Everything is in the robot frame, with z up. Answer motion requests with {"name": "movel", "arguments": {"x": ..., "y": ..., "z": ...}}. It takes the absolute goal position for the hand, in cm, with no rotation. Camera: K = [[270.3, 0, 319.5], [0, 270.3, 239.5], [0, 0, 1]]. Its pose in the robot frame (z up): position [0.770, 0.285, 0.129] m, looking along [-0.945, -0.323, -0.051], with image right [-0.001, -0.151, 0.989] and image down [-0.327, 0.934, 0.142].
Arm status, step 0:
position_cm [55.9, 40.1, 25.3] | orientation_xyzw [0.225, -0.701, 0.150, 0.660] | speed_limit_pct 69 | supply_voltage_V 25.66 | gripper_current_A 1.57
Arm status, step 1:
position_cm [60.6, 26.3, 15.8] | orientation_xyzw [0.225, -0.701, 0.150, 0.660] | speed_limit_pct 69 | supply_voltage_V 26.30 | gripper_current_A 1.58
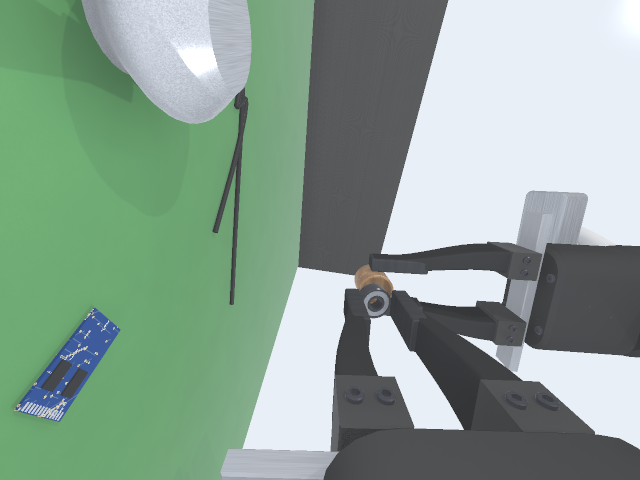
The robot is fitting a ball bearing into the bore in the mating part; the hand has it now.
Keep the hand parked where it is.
{"name": "movel", "arguments": {"x": 60.6, "y": 26.3, "z": 15.8}}
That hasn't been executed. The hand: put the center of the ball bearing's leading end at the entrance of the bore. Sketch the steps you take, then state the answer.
Now at [60.6, 26.3, 15.8]
Move by [-0.6, -0.5, 0.4]
x: 60.6 - 0.6 = 60.0
y: 26.3 - 0.5 = 25.8
z: 15.8 + 0.4 = 16.2
Answer: {"name": "movel", "arguments": {"x": 60.0, "y": 25.8, "z": 16.2}}
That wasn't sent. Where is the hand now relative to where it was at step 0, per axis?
[4.7, -13.8, -9.5]
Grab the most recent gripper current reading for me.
1.58 A
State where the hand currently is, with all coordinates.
[60.6, 26.3, 15.8]
